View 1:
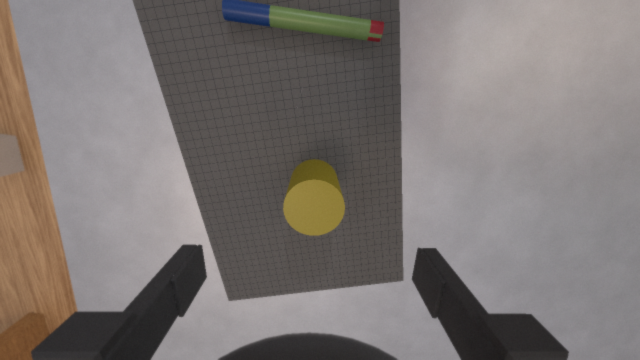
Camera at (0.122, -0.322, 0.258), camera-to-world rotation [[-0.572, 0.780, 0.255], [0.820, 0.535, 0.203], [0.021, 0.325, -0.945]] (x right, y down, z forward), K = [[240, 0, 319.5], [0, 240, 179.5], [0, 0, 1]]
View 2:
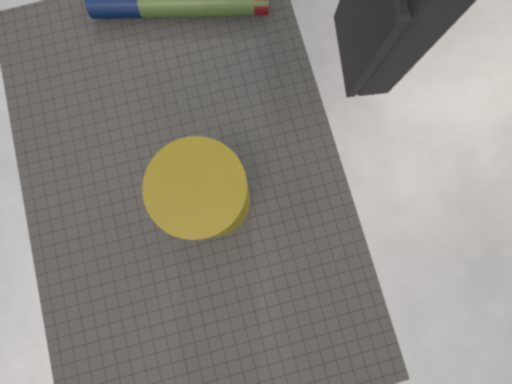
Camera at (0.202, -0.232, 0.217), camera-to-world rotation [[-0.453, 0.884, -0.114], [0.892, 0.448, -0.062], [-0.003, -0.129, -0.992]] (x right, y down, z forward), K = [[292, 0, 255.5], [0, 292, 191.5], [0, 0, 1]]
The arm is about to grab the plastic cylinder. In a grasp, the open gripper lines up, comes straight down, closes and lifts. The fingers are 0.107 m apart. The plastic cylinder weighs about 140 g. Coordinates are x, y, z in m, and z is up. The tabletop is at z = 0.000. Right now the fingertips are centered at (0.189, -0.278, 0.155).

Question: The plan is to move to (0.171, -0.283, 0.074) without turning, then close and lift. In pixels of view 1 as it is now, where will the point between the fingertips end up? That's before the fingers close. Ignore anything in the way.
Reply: (319, 178)

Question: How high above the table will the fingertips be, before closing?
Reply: 0.074 m

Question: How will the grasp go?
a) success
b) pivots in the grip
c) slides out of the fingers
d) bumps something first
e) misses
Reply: e
